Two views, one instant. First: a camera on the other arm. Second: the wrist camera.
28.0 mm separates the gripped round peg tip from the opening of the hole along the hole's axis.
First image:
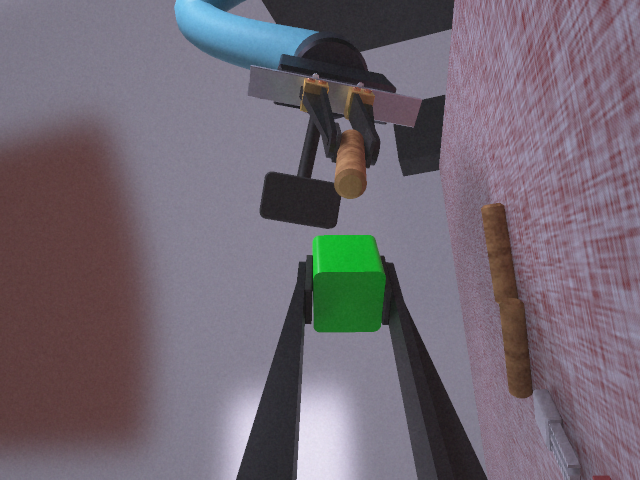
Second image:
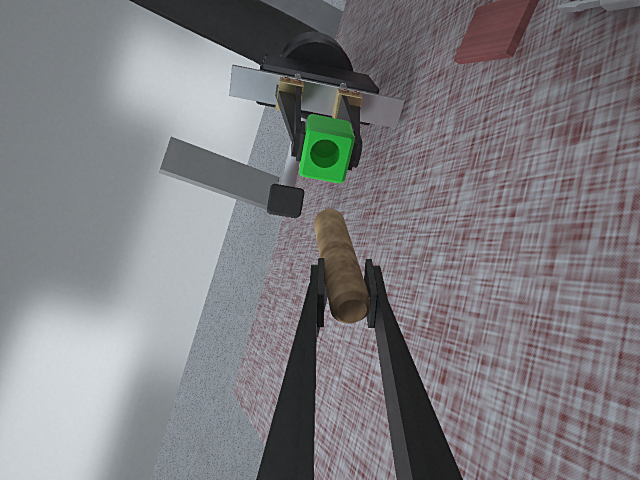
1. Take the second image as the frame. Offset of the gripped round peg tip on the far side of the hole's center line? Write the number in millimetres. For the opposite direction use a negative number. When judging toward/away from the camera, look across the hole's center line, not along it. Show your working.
The second image: leading end at [328, 220], hole at [324, 153]
The first image: leading end at [350, 185], hole at [340, 264]
Let g be the gap along the axis, d the offset away from the second image's camera, and s the offset to the right in the second image
s ≈ -0.2 mm
In the second image it looks 29.9 mm out along the axis: 0.32 g + 0.95 d = 29.9
In the first image it looks 32.6 mm out along the axis: 0.56 g + 0.77 d - 0.32 s = 32.6
Solving: g = 27.6 mm, d = 22.2 mm
Answer: +22.2
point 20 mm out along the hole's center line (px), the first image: [337, 239]
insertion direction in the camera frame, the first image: [0.03, 0.51, -0.86]
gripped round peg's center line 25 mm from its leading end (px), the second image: [336, 249]
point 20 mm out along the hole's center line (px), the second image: [325, 168]
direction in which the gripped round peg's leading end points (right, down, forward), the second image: [-0.10, -0.51, 0.86]
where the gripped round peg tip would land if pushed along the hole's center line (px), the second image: [327, 195]
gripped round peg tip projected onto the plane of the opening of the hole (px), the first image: [357, 216]
